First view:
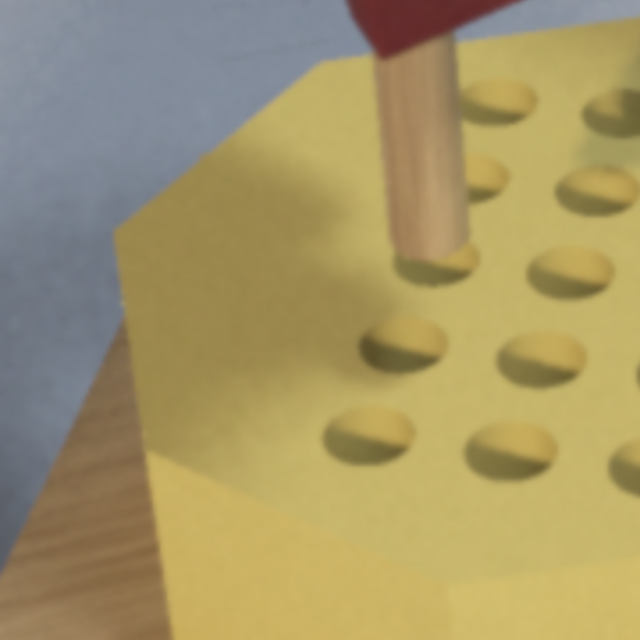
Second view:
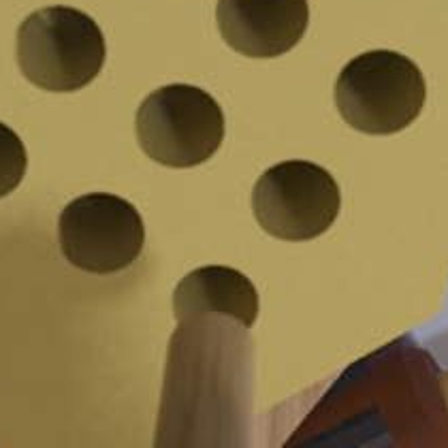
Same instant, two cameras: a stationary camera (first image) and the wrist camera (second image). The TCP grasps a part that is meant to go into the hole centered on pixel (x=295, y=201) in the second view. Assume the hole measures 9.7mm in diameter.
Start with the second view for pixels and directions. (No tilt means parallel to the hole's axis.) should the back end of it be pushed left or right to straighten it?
right
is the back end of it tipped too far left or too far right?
left
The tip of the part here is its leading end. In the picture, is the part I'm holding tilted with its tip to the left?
No
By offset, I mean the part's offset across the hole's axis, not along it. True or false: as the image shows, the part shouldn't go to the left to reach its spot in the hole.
True
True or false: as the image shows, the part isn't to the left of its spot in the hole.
False
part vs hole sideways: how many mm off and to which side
9.1 mm, left
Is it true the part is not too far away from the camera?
No
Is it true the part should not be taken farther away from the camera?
Yes
